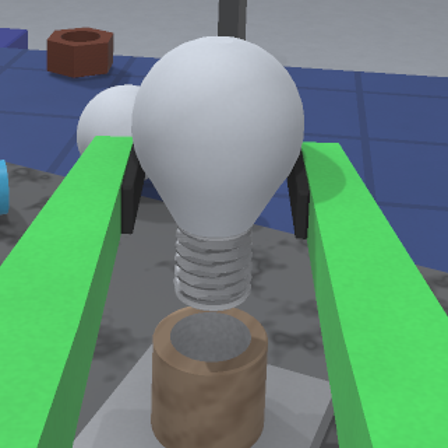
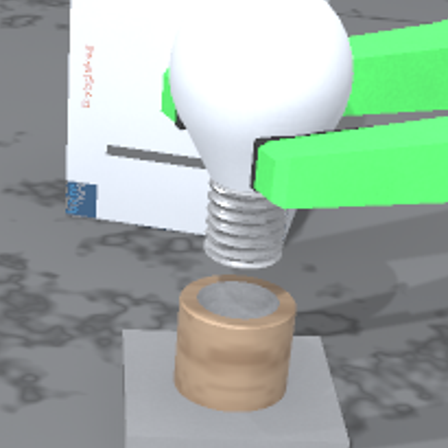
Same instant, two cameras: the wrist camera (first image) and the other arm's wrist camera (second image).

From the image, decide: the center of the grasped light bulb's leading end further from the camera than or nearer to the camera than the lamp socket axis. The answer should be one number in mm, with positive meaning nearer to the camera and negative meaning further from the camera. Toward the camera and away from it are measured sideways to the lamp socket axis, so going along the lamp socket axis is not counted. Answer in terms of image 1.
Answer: 0.0
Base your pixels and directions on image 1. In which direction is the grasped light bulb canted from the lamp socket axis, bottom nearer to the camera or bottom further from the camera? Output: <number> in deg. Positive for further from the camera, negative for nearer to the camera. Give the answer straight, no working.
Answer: 0
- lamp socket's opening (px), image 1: (210, 335)
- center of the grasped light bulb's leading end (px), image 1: (212, 290)
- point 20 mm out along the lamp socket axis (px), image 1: (214, 233)
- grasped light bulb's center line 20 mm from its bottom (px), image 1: (215, 185)
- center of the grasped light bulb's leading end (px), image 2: (242, 253)
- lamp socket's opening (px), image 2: (238, 299)
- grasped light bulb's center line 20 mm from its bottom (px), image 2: (254, 141)
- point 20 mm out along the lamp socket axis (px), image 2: (248, 192)
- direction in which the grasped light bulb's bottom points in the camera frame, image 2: [-0.07, 0.83, 0.56]
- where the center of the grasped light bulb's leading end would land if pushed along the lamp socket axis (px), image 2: (238, 299)
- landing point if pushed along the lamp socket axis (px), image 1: (210, 335)
